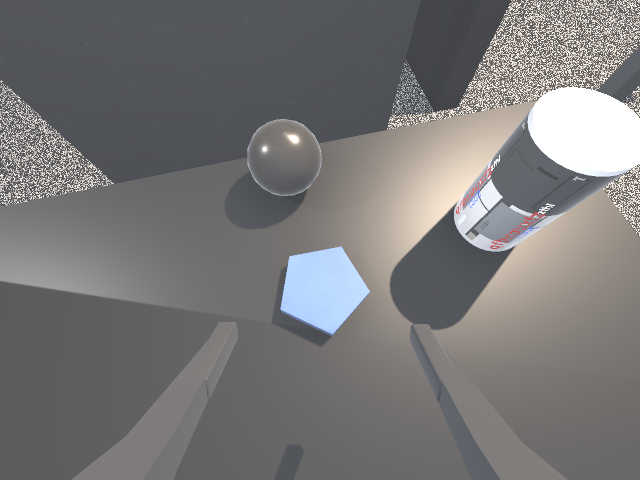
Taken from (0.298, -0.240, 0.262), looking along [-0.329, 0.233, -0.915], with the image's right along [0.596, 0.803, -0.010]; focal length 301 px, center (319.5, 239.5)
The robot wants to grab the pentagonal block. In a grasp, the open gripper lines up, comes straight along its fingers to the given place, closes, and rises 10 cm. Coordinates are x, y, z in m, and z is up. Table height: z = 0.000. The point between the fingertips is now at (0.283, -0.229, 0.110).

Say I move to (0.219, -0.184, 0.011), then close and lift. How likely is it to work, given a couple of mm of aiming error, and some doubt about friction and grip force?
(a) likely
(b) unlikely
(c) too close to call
c

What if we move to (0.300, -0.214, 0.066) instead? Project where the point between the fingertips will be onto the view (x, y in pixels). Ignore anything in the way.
(359, 347)

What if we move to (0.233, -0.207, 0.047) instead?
(306, 268)

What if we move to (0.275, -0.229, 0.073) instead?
(315, 327)
